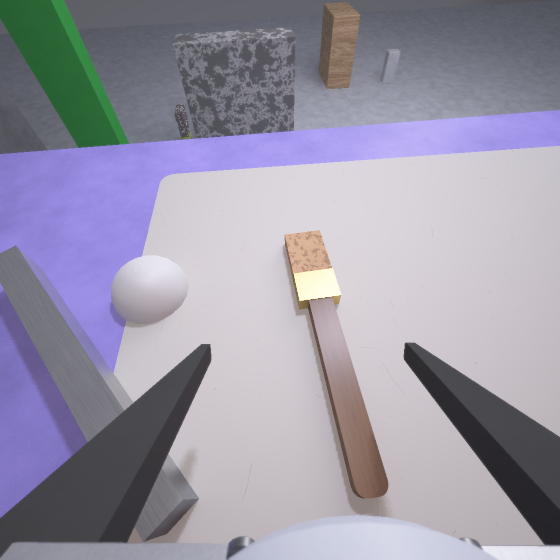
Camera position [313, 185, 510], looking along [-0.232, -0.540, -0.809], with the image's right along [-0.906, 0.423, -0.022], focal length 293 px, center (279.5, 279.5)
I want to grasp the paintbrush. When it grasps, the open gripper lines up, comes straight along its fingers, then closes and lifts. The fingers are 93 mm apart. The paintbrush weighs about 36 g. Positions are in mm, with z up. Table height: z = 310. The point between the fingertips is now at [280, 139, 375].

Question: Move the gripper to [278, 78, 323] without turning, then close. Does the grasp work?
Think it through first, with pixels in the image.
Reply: Open fingertips: [204, 306] and [329, 305]
Their height above the table: 13 mm
Way in: a finger hits the paintbrush at [330, 311].
Answer: No.

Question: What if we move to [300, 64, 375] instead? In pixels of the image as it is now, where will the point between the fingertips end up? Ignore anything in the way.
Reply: [219, 257]

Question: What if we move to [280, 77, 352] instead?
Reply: [260, 283]

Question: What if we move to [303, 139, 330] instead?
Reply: [268, 396]

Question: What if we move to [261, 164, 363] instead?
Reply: [363, 387]

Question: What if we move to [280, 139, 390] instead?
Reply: [308, 337]

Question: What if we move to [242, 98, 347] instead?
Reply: [325, 289]

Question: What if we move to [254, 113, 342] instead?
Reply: [320, 318]

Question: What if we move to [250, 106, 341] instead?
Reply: [320, 308]
